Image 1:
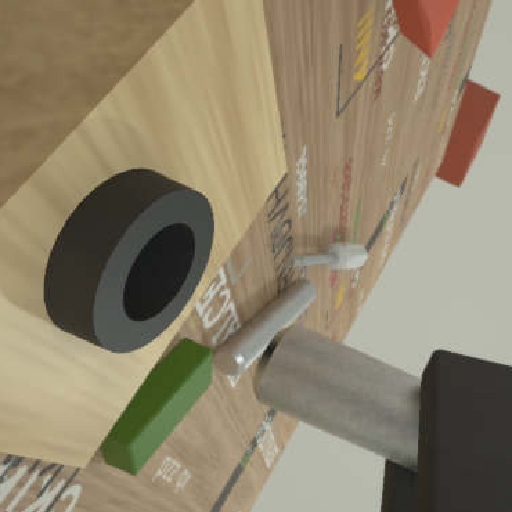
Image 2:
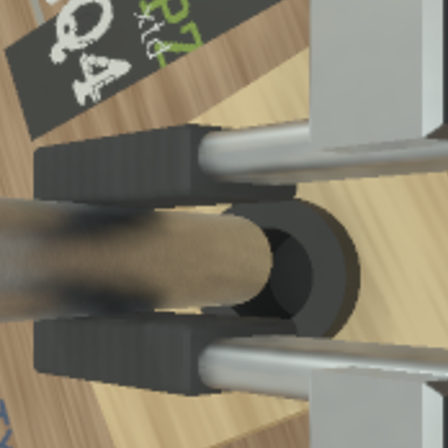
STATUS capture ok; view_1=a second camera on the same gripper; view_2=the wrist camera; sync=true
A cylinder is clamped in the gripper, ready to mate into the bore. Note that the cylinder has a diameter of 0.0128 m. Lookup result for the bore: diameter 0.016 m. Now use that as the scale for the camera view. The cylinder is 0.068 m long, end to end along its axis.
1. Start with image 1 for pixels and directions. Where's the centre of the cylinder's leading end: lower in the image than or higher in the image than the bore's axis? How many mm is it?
4.9 mm lower

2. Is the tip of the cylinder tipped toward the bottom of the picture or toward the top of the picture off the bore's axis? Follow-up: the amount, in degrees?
0°

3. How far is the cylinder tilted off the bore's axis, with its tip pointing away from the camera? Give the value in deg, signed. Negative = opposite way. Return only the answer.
0

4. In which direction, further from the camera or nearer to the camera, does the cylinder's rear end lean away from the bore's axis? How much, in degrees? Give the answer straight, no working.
0°

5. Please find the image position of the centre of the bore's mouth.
[161, 272]

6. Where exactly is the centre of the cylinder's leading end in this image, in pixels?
[269, 358]

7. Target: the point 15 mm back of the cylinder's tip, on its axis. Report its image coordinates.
[363, 400]

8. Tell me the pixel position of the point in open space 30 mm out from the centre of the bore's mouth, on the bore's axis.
[348, 357]

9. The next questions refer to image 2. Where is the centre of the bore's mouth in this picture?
[265, 276]

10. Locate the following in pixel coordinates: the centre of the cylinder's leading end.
[234, 260]

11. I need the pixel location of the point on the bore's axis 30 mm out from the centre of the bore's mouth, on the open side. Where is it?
[173, 278]

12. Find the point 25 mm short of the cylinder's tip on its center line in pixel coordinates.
[142, 260]

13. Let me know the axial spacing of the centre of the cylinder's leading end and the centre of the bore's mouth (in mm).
19.8

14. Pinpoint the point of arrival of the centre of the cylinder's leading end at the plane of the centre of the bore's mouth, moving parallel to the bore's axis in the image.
[290, 260]

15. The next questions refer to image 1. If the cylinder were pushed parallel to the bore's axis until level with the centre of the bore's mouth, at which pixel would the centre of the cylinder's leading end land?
[143, 301]

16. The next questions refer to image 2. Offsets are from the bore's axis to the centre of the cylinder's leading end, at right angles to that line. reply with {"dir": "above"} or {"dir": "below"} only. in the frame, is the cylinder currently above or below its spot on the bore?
{"dir": "above"}

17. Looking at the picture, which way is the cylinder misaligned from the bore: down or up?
Up
